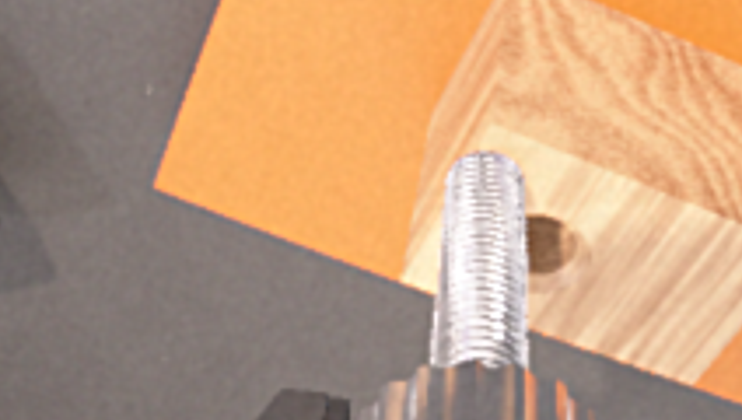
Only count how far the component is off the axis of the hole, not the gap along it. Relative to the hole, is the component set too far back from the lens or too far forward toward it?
Too far forward toward the lens, 13 mm.

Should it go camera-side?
No.

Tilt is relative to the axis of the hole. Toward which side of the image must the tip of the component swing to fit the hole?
Right

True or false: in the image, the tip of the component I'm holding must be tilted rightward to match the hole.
True

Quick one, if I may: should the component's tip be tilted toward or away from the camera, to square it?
Toward

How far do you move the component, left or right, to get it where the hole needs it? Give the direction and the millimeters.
7 mm right

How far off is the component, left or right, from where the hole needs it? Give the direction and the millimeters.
7 mm left

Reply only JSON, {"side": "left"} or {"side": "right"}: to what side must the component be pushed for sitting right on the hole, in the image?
{"side": "right"}
